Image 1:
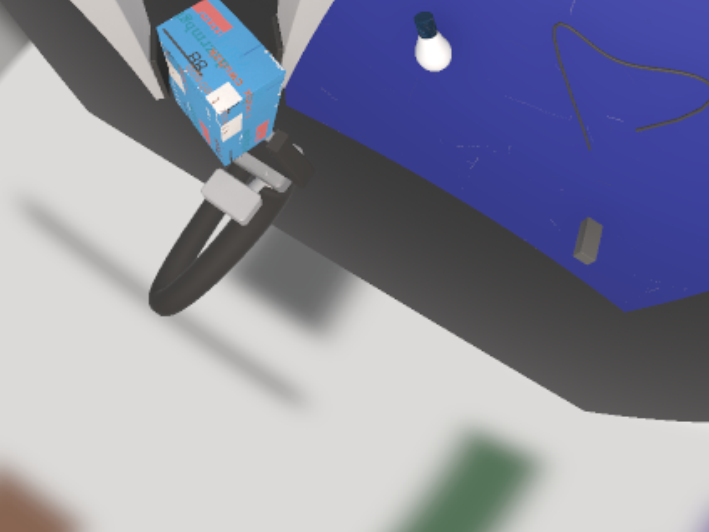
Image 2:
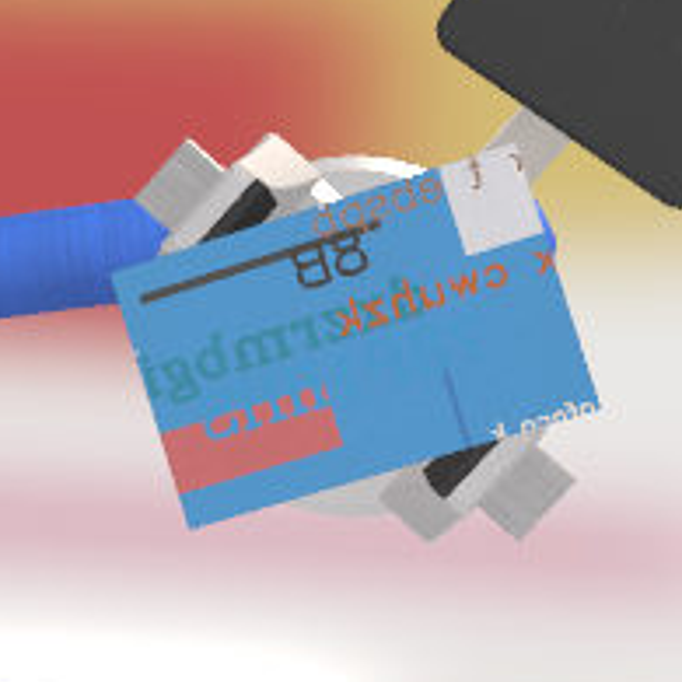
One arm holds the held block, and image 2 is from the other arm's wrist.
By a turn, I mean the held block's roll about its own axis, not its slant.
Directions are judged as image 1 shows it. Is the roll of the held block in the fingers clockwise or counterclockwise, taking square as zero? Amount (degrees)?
Counterclockwise, 31°
